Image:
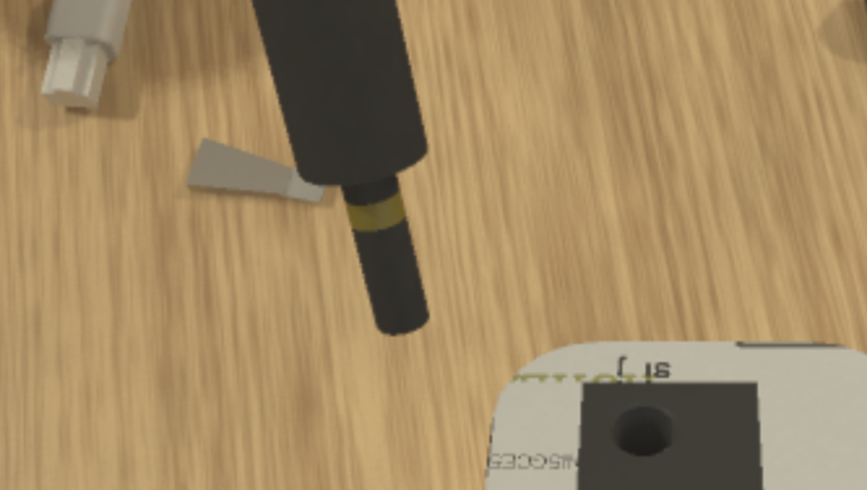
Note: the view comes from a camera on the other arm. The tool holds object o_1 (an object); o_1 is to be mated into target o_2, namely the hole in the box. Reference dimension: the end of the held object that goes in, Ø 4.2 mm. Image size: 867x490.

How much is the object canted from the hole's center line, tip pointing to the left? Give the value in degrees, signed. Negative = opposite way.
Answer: -4

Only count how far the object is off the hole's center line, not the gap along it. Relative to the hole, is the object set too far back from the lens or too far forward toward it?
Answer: Too far back from the lens, 10.3 mm.

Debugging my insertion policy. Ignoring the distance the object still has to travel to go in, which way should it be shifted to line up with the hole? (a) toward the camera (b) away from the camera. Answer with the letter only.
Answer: a

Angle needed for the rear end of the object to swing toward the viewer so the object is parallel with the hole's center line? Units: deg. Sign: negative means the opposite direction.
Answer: 19

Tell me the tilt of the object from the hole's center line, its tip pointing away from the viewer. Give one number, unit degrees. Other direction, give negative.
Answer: -19
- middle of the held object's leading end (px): (403, 322)
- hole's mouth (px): (643, 429)
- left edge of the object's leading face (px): (376, 327)
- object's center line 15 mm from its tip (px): (360, 144)
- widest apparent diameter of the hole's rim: 63 px
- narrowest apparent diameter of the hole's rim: 50 px
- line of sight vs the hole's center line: 38 degrees
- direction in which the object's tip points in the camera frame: [0.12, 0.88, 0.45]
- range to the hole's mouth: 10.6 cm
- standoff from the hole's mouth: 3.9 mm
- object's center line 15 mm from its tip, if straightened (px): (374, 179)
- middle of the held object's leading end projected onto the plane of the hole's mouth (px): (410, 355)
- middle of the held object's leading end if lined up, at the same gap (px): (643, 396)
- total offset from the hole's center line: 20.1 mm
